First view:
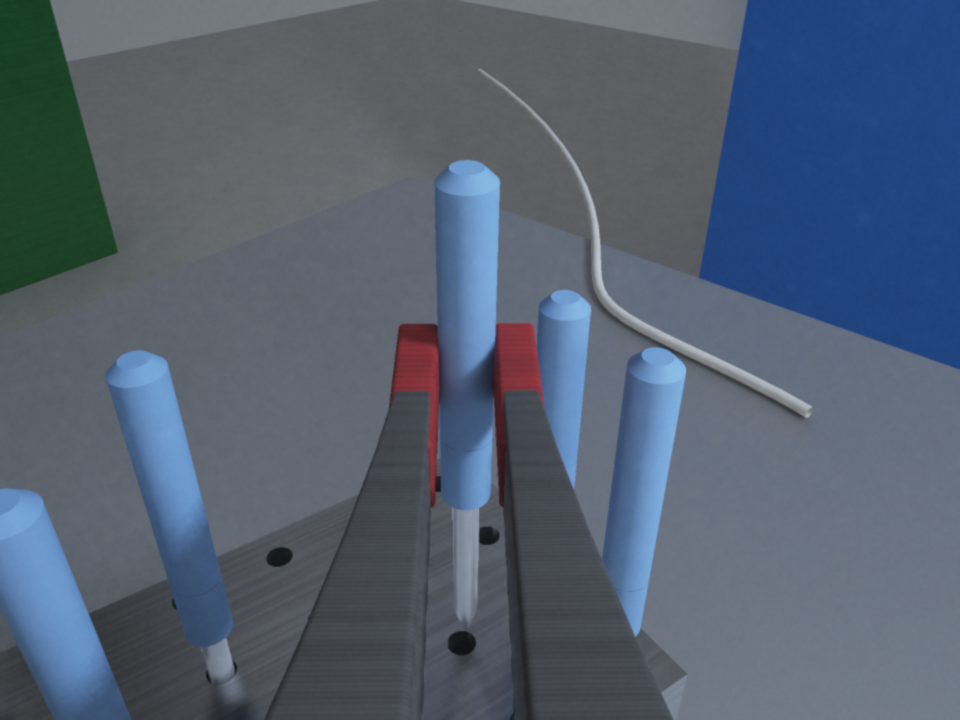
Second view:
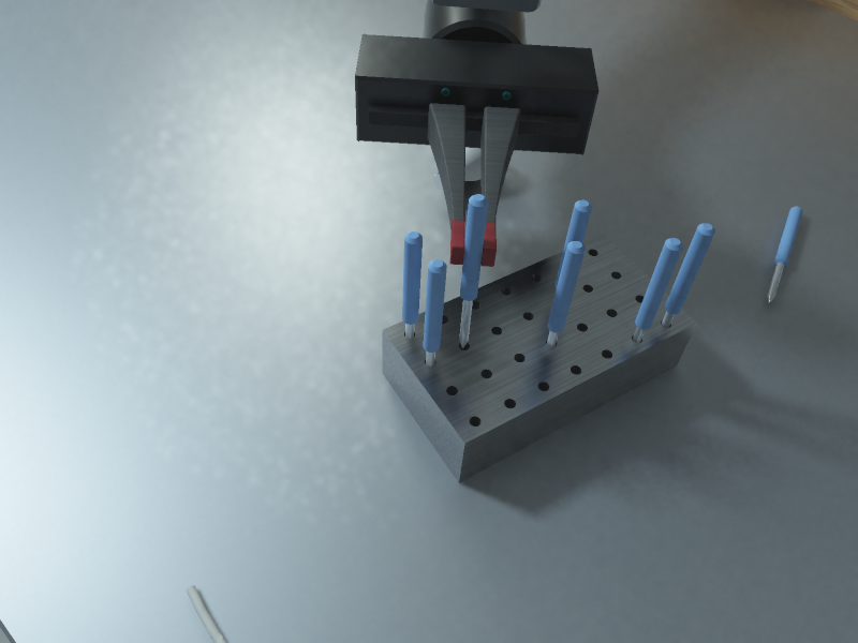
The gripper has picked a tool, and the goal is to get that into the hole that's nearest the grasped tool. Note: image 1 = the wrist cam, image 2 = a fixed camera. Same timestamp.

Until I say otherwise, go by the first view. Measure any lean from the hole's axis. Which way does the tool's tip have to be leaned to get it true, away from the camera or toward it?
Toward
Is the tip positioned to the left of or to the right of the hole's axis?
Right
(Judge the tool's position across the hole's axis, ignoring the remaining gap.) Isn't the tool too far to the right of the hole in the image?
Yes
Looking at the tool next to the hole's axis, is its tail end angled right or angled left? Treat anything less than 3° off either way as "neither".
neither
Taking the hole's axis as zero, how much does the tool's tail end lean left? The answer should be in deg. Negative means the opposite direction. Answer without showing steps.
0
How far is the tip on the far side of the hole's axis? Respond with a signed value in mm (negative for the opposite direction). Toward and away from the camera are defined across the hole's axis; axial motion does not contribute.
2.5
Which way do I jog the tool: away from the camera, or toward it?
toward
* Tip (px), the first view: [465, 628]
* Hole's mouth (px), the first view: [461, 642]
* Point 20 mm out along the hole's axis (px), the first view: [460, 578]
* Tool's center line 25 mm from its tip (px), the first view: [465, 551]
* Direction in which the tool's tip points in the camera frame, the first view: [-0.01, 0.80, 0.60]
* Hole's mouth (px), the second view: [464, 345]
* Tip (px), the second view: [462, 347]
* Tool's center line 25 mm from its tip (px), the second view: [466, 316]
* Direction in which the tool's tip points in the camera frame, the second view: [-0.04, 0.69, 0.73]
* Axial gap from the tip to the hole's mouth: 1.4 mm
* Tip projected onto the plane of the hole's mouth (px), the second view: [462, 349]
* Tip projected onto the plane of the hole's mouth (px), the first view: [465, 632]
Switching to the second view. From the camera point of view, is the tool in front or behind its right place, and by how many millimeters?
In front, 2.6 mm
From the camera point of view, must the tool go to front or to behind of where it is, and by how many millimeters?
To behind, 2.6 mm
